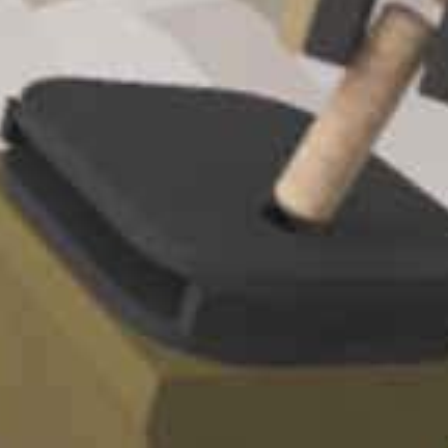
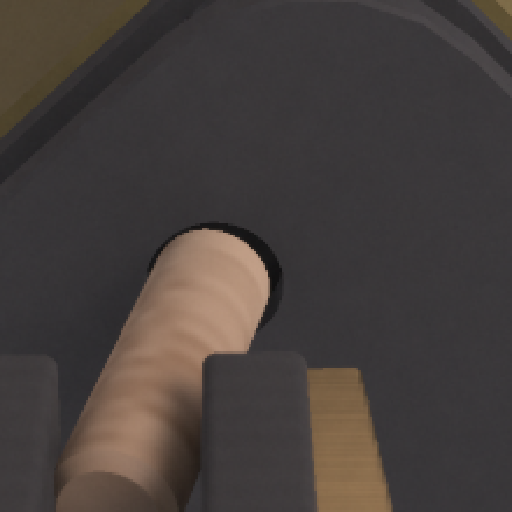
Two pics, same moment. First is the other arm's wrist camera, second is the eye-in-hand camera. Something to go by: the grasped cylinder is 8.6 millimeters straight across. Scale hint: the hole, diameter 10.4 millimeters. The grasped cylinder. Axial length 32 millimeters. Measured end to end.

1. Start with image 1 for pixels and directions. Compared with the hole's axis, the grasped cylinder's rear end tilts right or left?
right
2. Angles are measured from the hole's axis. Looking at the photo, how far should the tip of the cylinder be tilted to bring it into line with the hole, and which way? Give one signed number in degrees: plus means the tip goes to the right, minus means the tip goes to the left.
12°
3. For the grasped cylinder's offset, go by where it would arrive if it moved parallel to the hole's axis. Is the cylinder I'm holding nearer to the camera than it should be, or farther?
It's nearer than it should be.
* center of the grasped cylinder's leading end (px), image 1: (299, 209)
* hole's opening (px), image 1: (296, 220)
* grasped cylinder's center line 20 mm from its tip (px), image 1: (371, 88)
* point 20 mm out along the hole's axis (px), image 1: (339, 89)
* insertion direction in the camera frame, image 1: [-0.26, 0.91, 0.33]
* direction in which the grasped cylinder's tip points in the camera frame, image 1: [-0.46, 0.83, 0.33]
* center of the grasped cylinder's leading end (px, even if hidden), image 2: (214, 275)
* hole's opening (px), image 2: (214, 284)
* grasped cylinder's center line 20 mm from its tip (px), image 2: (151, 418)
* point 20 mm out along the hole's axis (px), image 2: (214, 421)
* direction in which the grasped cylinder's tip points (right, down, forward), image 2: [0.19, -0.42, 0.89]
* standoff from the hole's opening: 2.5 mm
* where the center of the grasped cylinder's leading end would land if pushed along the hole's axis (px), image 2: (214, 260)
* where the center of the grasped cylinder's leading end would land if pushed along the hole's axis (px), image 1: (294, 225)
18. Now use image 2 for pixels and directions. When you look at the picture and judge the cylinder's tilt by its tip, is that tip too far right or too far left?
The tip is too far right.
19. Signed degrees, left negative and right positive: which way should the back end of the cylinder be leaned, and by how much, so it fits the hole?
+12°
